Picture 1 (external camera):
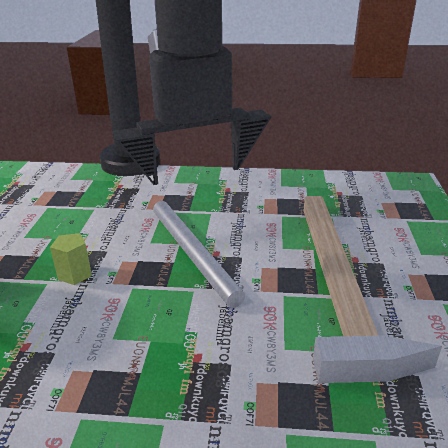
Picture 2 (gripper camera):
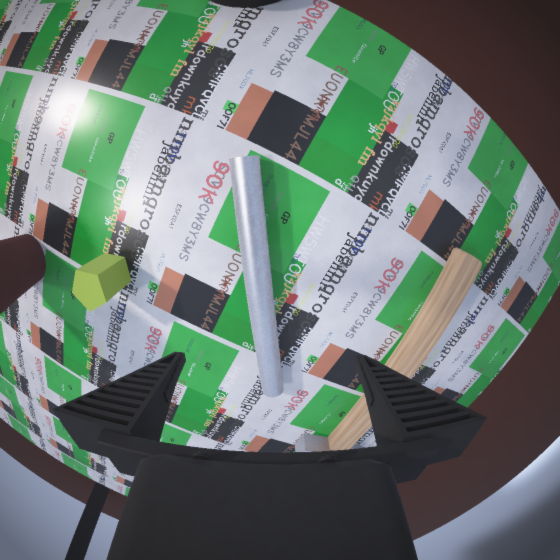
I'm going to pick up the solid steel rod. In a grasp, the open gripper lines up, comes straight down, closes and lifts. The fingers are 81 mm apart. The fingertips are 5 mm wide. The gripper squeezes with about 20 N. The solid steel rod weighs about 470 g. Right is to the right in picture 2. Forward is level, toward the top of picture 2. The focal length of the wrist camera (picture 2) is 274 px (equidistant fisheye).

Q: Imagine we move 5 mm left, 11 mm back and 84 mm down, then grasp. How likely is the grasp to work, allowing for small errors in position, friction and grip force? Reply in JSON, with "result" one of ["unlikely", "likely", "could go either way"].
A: {"result": "likely"}

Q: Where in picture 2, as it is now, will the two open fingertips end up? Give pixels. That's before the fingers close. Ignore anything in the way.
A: (213, 300) and (319, 302)

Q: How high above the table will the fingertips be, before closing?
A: 9 mm

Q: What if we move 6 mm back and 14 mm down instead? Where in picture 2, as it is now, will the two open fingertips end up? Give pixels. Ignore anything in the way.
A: (194, 348) and (347, 351)

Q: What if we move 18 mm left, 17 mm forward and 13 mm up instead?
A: (131, 339) and (324, 348)

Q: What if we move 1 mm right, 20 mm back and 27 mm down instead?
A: (205, 355) and (341, 357)

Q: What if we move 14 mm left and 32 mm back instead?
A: (173, 399) and (320, 406)

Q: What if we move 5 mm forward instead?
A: (183, 348) and (356, 351)

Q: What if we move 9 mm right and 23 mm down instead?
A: (212, 331) and (360, 333)

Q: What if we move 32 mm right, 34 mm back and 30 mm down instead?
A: (258, 371) and (382, 368)
